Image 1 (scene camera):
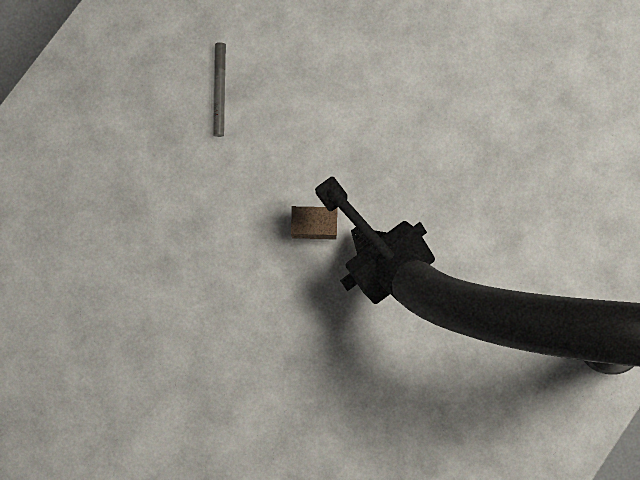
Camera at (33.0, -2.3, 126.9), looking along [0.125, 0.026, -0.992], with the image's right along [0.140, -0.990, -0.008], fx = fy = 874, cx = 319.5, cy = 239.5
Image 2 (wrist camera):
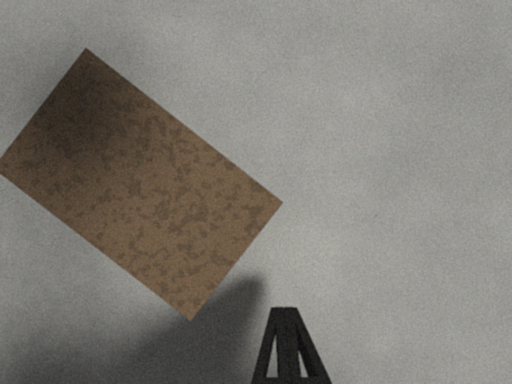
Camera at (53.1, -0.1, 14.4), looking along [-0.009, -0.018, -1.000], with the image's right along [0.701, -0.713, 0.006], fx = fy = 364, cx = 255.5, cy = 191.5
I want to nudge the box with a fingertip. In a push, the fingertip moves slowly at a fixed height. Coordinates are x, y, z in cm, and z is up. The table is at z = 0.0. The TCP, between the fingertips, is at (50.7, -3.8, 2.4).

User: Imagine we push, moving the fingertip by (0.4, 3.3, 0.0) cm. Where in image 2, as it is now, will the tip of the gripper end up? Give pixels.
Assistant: (220, 234)

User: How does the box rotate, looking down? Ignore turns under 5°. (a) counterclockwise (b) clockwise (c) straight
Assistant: c
